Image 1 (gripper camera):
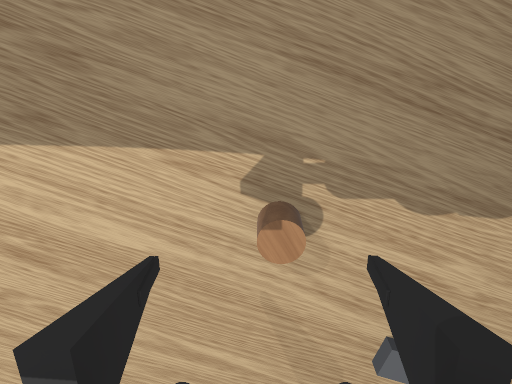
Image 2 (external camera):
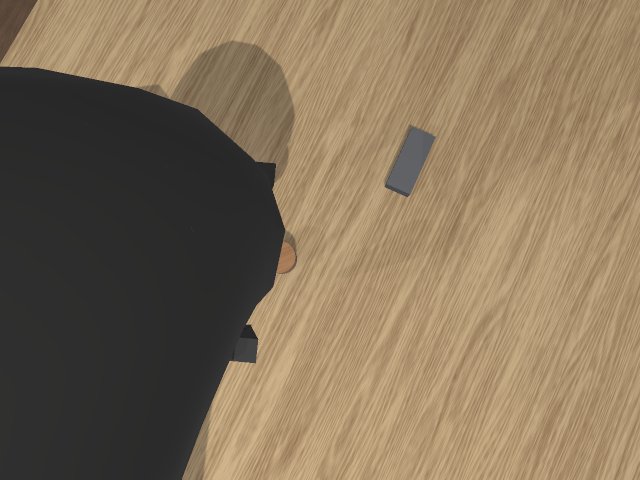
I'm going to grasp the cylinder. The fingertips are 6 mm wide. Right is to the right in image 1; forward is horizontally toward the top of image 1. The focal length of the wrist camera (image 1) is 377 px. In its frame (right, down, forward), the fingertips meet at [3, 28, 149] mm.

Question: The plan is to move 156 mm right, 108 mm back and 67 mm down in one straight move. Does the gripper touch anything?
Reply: Yes

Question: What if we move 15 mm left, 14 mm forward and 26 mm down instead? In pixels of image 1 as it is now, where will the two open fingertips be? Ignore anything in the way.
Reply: [138, 204] and [321, 203]

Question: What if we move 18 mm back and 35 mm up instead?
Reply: [136, 366] and [390, 366]
